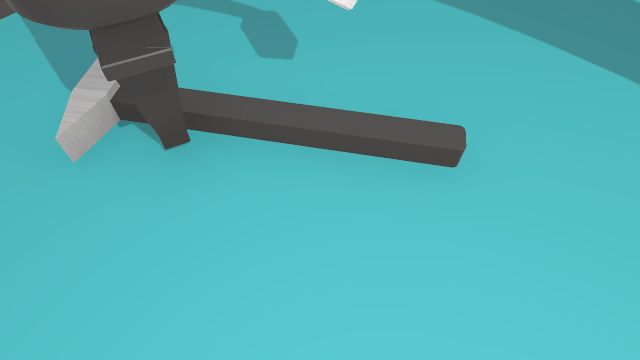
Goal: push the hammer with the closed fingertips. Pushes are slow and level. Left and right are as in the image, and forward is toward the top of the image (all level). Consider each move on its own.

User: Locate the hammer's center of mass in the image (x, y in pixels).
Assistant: [131, 95]

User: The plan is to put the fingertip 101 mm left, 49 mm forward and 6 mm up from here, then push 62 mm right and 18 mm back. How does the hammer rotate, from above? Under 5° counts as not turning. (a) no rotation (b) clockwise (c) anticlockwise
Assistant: a

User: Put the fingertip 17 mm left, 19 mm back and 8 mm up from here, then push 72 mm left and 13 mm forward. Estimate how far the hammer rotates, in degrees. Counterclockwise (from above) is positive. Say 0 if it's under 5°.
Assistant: -32

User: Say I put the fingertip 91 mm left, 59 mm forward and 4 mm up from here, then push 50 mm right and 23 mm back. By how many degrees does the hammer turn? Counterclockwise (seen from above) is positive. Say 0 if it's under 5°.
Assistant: 0
